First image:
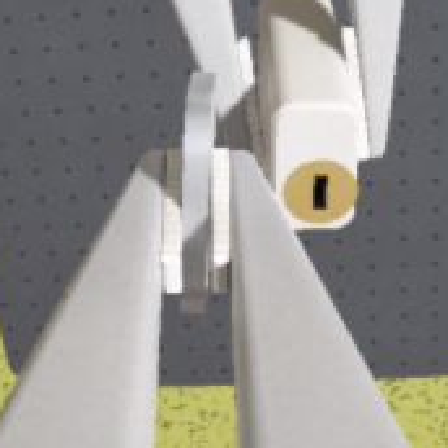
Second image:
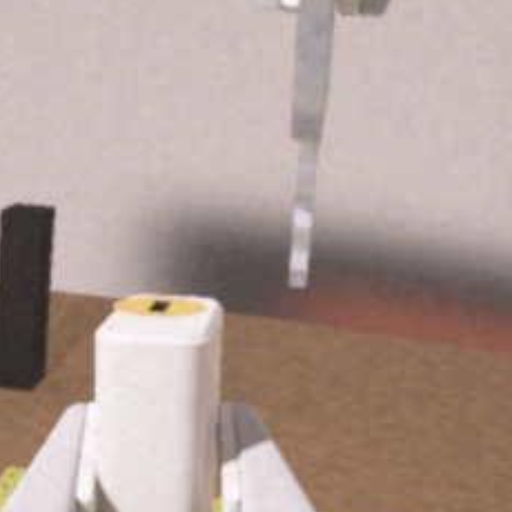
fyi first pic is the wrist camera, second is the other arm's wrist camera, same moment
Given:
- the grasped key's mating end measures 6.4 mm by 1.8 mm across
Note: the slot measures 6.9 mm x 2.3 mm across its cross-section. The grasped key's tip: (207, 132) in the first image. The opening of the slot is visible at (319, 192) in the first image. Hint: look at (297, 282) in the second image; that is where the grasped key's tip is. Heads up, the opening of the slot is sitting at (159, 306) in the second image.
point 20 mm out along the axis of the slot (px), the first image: (331, 262)
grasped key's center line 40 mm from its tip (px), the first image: (196, 202)
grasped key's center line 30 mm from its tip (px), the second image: (317, 27)
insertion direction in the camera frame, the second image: [-0.03, 0.93, 0.36]
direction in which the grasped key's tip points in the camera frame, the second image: [-0.01, 0.79, 0.62]
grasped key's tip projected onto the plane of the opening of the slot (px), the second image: (293, 343)
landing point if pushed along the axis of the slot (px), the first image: (207, 110)
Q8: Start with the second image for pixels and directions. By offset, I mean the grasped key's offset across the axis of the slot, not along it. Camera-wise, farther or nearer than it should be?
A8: Nearer
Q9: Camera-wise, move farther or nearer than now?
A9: Farther
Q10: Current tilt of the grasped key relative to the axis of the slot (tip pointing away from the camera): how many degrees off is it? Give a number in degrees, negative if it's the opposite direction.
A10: 17
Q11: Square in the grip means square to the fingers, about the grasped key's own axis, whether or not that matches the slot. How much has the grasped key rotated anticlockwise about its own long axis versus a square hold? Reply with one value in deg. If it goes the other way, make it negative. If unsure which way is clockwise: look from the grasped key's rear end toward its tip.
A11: -2
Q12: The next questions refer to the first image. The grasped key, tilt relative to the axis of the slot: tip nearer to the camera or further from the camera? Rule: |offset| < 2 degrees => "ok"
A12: further
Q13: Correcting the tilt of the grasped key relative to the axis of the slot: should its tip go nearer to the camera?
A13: yes
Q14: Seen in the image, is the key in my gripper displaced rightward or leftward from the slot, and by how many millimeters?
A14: Leftward, 16.7 mm
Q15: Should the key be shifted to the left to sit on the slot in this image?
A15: No
